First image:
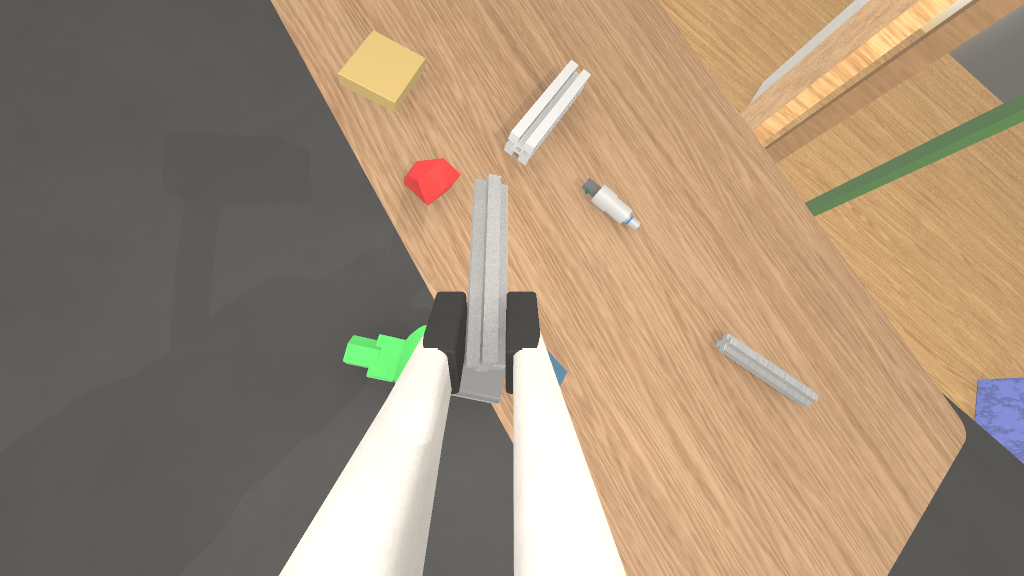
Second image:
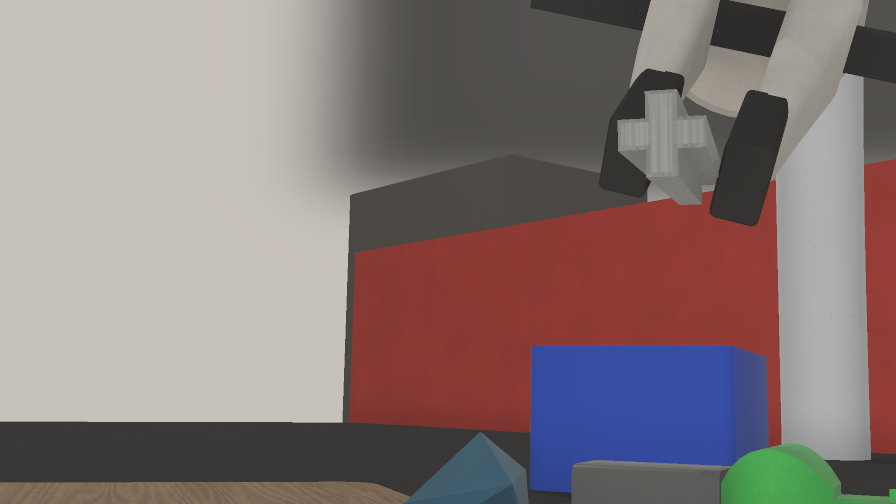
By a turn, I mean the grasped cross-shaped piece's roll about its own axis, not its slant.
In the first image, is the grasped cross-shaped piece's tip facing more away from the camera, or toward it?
Away
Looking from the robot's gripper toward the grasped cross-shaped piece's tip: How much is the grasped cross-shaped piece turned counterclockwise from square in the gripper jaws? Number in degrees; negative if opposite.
-16
